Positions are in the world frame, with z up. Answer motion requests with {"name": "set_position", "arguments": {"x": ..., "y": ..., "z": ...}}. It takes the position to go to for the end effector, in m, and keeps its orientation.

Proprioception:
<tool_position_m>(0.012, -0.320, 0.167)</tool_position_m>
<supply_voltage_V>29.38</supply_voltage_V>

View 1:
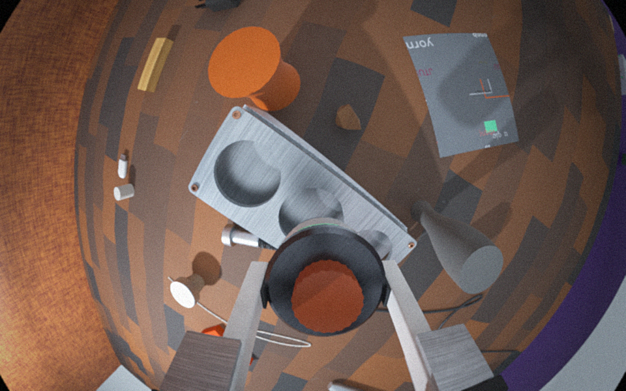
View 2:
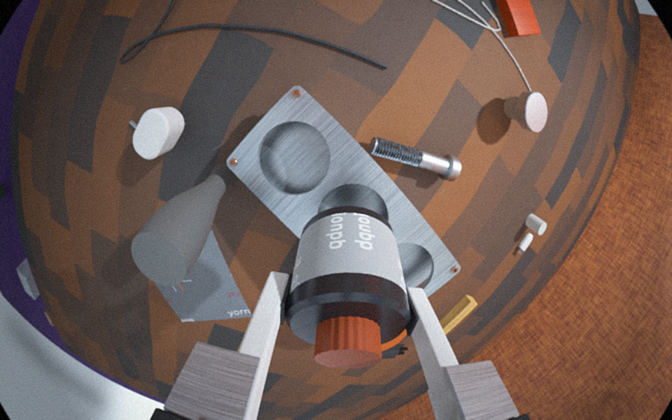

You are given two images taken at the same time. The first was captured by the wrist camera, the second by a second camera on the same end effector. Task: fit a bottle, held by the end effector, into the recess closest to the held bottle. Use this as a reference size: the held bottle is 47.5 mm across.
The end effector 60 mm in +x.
{"name": "set_position", "arguments": {"x": 0.072, "y": -0.320, "z": 0.167}}
